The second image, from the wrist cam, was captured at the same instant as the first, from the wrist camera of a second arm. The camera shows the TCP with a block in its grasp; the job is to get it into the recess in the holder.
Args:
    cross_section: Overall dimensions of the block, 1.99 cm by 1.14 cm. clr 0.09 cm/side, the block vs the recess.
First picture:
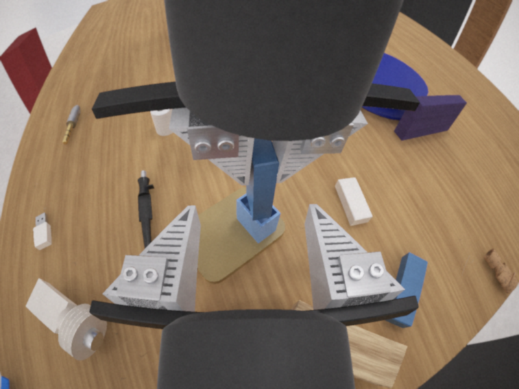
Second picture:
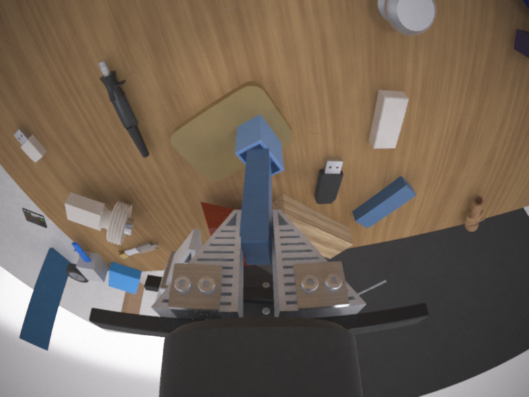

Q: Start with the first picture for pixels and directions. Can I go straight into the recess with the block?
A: No. Twist the block 26° counterclockwise, as seen from its tail end. Then slide it straight in.
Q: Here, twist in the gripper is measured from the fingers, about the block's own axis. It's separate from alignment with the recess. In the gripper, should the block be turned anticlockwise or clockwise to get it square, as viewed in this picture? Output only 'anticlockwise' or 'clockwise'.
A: clockwise
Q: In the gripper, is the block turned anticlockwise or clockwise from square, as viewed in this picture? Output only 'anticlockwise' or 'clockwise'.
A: anticlockwise
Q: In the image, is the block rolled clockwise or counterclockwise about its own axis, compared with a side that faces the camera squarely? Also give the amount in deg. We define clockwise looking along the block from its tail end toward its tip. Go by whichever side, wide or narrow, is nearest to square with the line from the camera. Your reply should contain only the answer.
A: 16° counterclockwise
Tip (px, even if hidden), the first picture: [258, 205]
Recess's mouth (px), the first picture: [258, 206]
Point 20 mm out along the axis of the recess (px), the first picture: [260, 188]
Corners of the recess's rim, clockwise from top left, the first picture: [239, 199], [255, 189], [277, 212], [261, 224]
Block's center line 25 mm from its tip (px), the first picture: [259, 184]
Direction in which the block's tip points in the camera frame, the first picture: [-0.03, 0.51, 0.86]
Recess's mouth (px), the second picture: [260, 162]
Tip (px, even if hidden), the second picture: [260, 162]
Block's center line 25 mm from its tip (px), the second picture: [258, 197]
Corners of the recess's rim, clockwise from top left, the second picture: [239, 154], [259, 143], [280, 170], [260, 179]
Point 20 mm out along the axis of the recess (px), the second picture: [260, 188]
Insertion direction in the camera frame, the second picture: [-0.02, -0.74, 0.67]
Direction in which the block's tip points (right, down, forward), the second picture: [0.01, -0.75, 0.66]
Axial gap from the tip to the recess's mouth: 0.5 mm
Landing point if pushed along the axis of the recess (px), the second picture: [260, 162]
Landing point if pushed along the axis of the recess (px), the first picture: [258, 205]
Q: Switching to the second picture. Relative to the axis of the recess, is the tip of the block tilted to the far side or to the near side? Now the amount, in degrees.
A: 1° to the near side
